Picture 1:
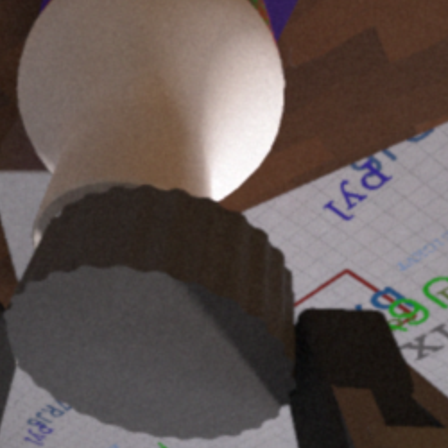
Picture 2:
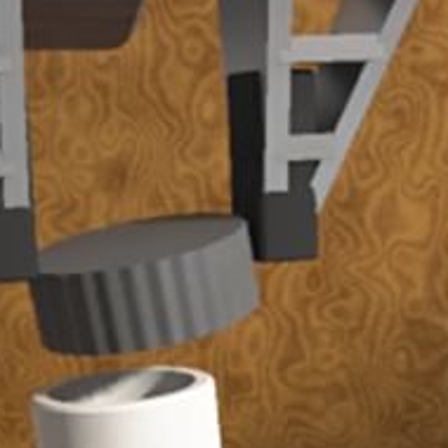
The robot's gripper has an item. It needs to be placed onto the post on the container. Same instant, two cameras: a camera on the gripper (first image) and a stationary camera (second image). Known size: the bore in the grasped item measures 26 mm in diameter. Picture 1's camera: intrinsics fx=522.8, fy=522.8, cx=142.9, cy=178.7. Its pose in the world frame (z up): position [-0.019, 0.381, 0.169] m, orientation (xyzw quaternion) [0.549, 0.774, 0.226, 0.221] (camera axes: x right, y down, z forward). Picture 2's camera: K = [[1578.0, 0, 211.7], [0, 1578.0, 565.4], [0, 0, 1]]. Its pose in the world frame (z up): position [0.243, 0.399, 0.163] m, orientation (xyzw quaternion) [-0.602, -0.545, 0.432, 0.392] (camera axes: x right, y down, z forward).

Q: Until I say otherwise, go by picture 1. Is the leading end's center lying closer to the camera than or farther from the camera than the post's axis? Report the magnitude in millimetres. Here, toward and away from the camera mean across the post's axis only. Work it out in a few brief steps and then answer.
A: Picture 1: leading end at (161, 283), post at (121, 252)
Picture 2: leading end at (150, 320), post at (121, 386)
Let g be the gap along the axis, d the offset away from picture 1's camera, and s the offset to the right in picture 1
s ≈ 5.5 mm
In picture 1 it looks 2.8 mm out along the axis: 0.71 g + 0.7 d - 0.04 s = 2.8
In picture 2 it looks 8.5 mm out along the axis: 0.98 g - 0.2 d + 0.03 s = 8.5
Solving: g = 7.8 mm, d = -3.6 mm
Answer: 3.6 mm closer

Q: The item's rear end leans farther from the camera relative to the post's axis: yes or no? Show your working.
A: If it were straight, the item would be seen about 48° from end-on
It's seen about 51° from end-on
Its rear end leans 51 - 48 = 3° farther from the camera, so its leading end points closer to the camera
Answer: Yes

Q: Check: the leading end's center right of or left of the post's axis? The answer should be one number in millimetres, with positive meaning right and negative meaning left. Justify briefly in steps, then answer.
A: Leading end at (161, 283), post at (121, 252)
Gap along the axis ≈ 7.8 mm
Pushed straight on, it lands at (165, 239)
Its miss has a component of 41.6 px right
Scale that way ≈ 7.5 px/mm
Offset = 41.6 / 7.5 = 5.5 mm
Answer: +5.5

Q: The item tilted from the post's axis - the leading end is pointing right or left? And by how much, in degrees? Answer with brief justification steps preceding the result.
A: Leading end at (161, 283)
10 mm back along its center line: (144, 357)
If it were straight, that would be at (155, 355)
The difference has a component of 9.9 px left
At about 9.58 px/mm, that's 9.9 / 9.58 = 1.0 mm
Its rear end leans asin(1.0 / 10) = 6° that way, so its leading end points right
Answer: 6° right
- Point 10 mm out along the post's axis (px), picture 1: (110, 311)
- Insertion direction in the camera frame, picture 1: [0.09, -0.59, 0.80]
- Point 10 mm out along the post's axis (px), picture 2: (113, 313)
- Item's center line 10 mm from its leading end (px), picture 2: (135, 249)
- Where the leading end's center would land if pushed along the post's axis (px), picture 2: (156, 376)

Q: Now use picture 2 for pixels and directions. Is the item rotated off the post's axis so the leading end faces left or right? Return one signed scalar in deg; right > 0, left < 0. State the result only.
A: +5

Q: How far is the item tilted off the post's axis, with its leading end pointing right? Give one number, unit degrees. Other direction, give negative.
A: +5
